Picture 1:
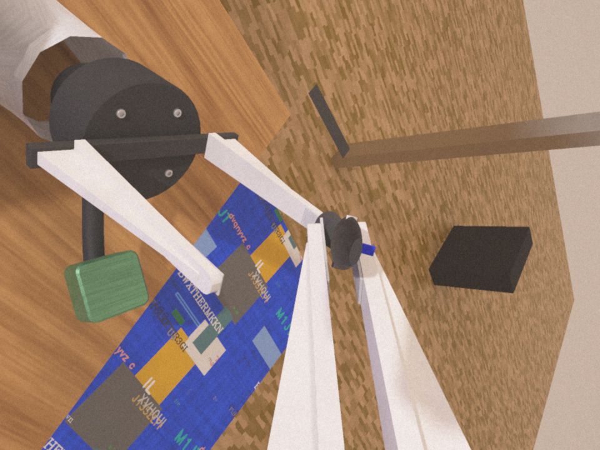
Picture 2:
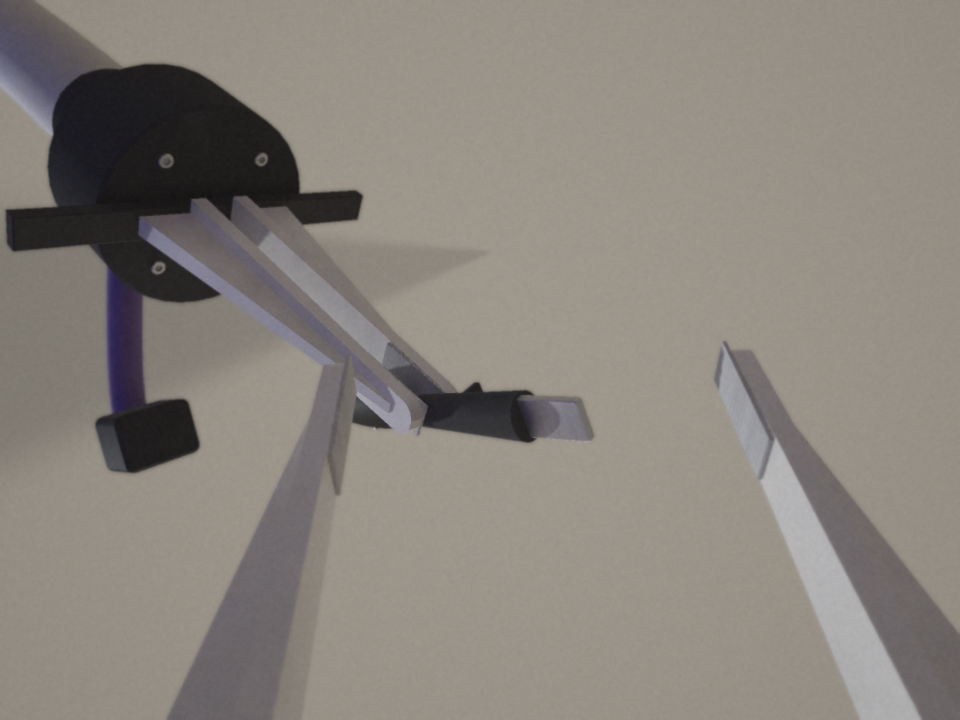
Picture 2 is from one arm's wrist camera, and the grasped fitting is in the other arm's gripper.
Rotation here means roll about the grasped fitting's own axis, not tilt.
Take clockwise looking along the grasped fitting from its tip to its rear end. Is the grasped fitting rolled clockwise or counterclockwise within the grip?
Counterclockwise
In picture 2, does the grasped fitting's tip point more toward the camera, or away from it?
Toward
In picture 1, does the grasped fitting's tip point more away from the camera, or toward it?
Away
